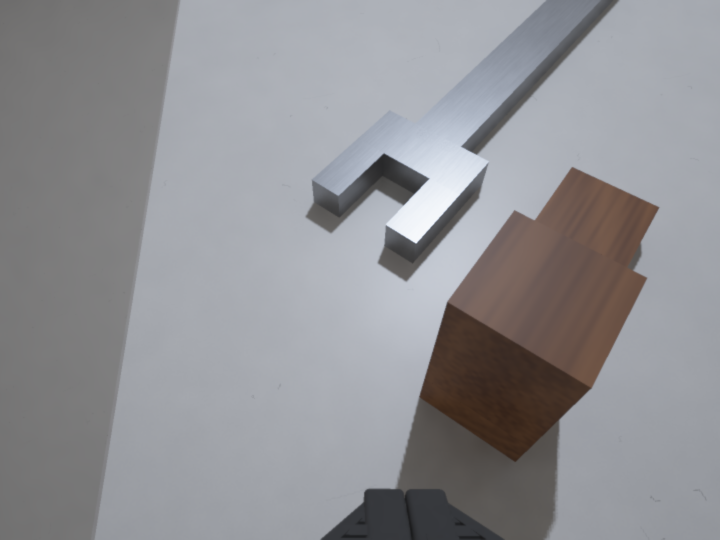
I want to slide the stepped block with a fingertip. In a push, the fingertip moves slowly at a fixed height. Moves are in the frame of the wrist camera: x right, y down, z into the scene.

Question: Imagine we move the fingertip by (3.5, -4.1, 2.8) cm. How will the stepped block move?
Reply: It slides along with almost no turn.

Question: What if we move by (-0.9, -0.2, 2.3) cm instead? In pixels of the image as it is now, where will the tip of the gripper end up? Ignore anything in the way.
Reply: (360, 473)

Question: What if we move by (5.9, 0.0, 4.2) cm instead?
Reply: (601, 455)
